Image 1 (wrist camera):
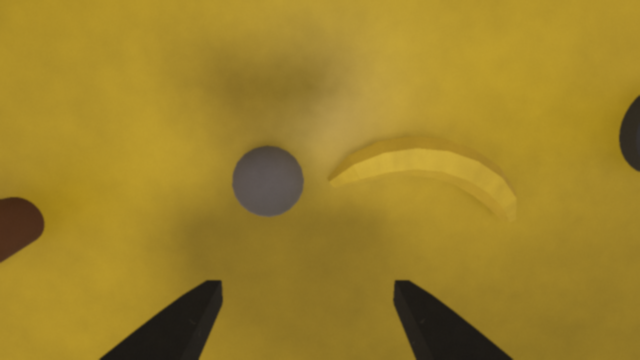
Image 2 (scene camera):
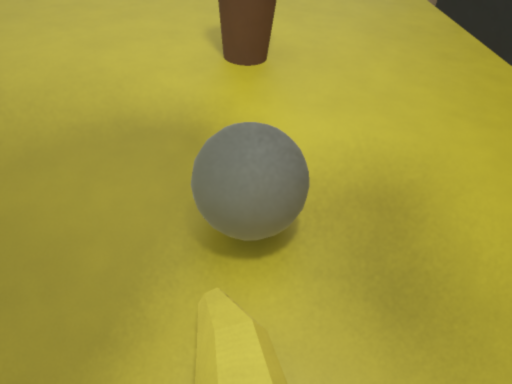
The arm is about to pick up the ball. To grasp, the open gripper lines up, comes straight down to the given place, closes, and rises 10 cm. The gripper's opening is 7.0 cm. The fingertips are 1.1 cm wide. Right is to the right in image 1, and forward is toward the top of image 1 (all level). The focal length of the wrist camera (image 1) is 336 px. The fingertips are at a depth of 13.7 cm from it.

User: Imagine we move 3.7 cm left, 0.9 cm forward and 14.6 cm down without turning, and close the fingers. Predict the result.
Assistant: It's held firmly, and lifts cleanly.
